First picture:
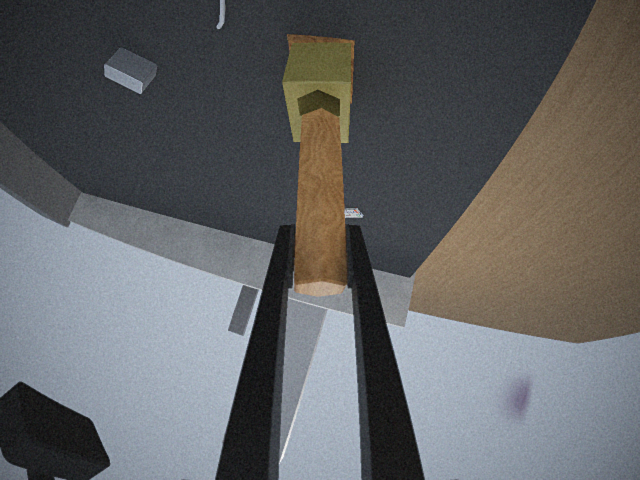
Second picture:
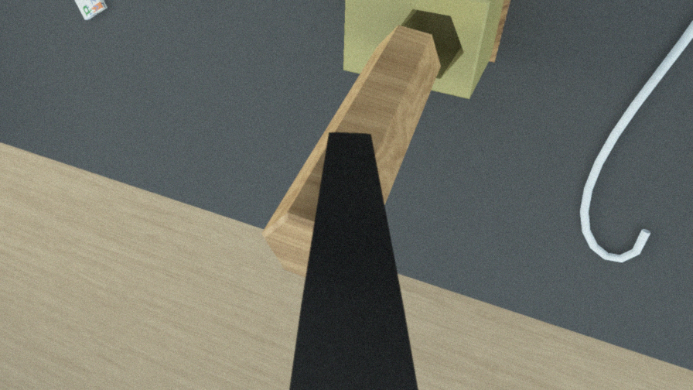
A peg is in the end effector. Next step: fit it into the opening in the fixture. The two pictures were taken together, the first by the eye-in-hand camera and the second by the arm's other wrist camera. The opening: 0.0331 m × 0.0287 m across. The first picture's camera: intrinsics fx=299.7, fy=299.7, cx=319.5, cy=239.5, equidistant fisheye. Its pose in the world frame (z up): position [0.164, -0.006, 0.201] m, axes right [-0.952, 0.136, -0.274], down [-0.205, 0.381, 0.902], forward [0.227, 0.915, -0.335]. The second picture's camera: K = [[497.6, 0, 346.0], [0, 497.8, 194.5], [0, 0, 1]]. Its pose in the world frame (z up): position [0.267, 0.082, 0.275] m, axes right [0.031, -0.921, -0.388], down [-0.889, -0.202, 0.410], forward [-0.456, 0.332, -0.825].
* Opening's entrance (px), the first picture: (319, 107)
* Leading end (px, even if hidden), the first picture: (319, 122)
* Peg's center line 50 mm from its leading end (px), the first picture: (319, 180)
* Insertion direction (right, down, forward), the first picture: [0.07, -0.93, 0.36]
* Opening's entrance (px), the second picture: (426, 45)
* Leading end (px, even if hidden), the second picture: (409, 55)
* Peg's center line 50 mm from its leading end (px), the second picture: (375, 120)
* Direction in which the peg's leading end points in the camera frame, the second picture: [0.32, -0.66, 0.68]
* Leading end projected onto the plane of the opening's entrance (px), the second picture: (417, 45)
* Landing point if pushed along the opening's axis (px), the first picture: (320, 111)
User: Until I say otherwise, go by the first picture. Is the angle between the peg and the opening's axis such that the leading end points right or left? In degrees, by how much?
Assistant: Left, 4 degrees
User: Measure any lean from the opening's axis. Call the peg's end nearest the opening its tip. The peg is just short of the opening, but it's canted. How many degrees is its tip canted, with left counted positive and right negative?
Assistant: +4°
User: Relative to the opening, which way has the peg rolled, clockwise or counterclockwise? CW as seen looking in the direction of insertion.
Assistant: Clockwise
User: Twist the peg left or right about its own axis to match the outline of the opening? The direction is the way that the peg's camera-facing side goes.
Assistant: Left
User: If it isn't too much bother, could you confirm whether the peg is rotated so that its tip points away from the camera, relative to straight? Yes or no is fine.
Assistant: Yes
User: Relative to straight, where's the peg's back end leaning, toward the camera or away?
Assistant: It's leaning toward the camera.
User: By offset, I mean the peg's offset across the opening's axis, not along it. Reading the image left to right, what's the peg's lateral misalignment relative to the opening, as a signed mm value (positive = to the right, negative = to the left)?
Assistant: +1.6 mm
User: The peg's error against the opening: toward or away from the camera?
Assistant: Away
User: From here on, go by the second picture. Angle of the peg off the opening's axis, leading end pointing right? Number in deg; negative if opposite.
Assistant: -5
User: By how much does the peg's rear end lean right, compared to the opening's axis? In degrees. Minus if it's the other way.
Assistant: 5
